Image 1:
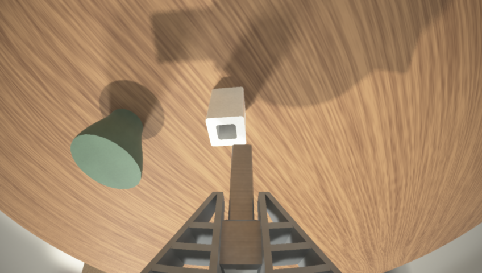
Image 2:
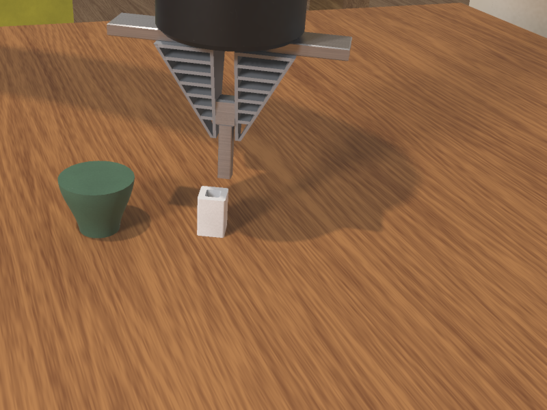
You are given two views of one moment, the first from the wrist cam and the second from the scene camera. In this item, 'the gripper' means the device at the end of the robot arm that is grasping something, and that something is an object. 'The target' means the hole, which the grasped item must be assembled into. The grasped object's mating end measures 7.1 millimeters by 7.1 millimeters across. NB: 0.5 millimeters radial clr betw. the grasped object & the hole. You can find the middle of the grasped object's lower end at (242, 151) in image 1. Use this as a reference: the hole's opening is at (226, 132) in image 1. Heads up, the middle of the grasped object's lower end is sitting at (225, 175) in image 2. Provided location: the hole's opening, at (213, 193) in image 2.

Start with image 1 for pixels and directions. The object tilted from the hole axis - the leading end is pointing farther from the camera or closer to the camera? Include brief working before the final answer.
If it were straight, the object would be seen about 46° from end-on
It's seen about 44° from end-on
Its rear end leans 46 - 44 = 2° closer to the camera, so its leading end points farther from the camera
Answer: Farther
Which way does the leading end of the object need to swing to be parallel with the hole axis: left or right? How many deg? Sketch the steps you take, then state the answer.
Leading end at (242, 151)
30 mm back along its center line: (241, 225)
If it were straight, that would be at (242, 227)
The difference has a component of 1.1 px left
At about 3.56 px/mm, that's 1.1 / 3.56 = 0.3 mm
Its rear end leans asin(0.3 / 30) = 1° that way, so its leading end points right
Answer: 1 degree left
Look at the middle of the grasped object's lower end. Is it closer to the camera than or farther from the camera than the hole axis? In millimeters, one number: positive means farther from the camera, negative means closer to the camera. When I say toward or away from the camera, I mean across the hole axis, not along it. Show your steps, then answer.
Image 1: leading end at (242, 151), hole at (226, 132)
Image 2: leading end at (225, 175), hole at (213, 193)
Let g be the gap along the axis, d the offset away from image 1's camera, and s the offset to the right in image 1
s ≈ 6.2 mm
In image 1 it looks 6.7 mm out along the axis: 0.66 g + 0.75 d - 0.04 s = 6.7
In image 2 it looks 9.6 mm out along the axis: 0.88 g - 0.46 d - 0.12 s = 9.6
Solving: g = 11.4 mm, d = -0.7 mm
Answer: -0.7
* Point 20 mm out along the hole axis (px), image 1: (223, 170)
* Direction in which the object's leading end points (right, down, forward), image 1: [0.01, -0.65, 0.76]
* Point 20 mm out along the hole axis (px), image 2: (213, 160)
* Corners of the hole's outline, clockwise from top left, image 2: (206, 189), (221, 190), (219, 197), (204, 196)
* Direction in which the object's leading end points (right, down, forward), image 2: [-0.06, 0.88, 0.46]
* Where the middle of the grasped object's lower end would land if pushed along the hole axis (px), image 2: (224, 194)
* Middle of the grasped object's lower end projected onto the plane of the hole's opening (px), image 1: (241, 131)
